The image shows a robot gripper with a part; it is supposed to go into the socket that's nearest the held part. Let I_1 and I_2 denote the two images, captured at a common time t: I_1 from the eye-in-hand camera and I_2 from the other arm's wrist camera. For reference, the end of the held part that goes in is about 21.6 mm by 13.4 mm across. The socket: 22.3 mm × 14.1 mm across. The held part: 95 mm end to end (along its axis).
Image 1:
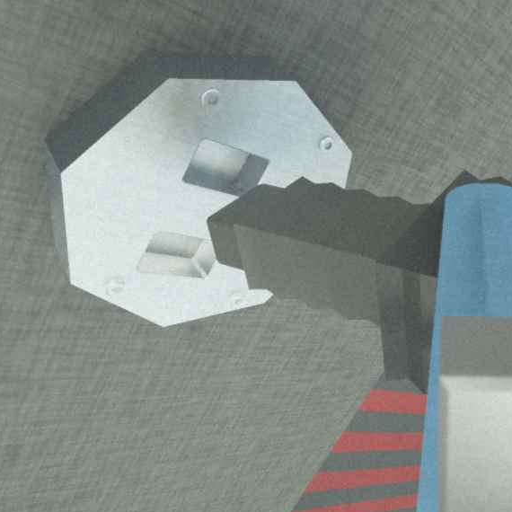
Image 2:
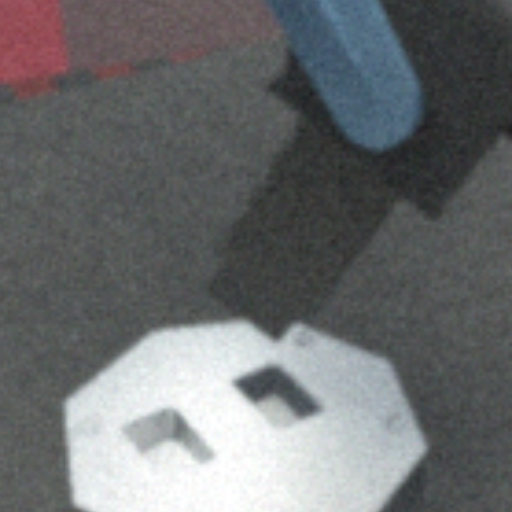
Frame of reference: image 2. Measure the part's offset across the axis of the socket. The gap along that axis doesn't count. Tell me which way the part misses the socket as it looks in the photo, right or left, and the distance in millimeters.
Left, 6 millimeters
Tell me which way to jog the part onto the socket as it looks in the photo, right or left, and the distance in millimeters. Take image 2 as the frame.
Right, 6 millimeters
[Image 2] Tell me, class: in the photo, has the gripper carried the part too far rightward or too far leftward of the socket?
It has carried it too far leftward.
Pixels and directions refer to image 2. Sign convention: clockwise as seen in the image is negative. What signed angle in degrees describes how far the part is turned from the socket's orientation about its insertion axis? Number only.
33
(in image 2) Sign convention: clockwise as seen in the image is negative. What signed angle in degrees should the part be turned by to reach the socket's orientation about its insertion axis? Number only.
-33
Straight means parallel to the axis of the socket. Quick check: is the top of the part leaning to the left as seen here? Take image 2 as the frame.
No.
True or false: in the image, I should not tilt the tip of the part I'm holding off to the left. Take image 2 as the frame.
True
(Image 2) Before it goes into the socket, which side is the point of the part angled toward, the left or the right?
It's angled toward the left.
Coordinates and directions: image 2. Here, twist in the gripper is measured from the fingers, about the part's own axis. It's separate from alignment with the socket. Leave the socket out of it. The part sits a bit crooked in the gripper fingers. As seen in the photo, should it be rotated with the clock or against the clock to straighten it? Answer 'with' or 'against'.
with
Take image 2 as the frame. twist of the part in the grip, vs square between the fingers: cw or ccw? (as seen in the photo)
ccw
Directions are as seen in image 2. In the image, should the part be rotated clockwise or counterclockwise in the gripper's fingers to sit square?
clockwise
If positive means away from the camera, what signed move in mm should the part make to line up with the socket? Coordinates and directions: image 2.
-4 mm
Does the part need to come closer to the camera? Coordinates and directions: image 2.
Yes.
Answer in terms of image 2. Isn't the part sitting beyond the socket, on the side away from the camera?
Yes
